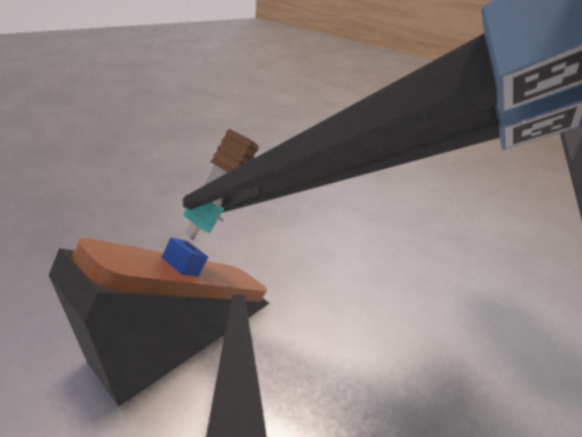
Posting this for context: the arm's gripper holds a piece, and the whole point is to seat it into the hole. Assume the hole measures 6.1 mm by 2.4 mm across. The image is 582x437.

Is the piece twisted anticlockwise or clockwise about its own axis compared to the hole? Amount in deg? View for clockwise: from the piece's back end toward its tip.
Hard to tell from this view: somewhere between 8.0° clockwise and 24.0° anticlockwise. A closer look or another angle would help.
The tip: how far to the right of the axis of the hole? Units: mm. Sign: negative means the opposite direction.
-2.0
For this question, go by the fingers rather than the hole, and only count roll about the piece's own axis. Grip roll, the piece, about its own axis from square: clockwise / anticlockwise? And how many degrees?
Unclear from this view: somewhere between 6.0° clockwise and 26.0° anticlockwise. I'd look again from closer, or from another side.
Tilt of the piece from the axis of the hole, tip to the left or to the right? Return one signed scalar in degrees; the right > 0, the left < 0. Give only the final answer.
-3.1
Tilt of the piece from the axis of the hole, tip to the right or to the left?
left
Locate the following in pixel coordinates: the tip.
(188, 237)
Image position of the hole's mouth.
(189, 246)
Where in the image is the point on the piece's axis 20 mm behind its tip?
(213, 192)
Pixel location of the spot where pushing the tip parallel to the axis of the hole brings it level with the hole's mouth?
(185, 243)
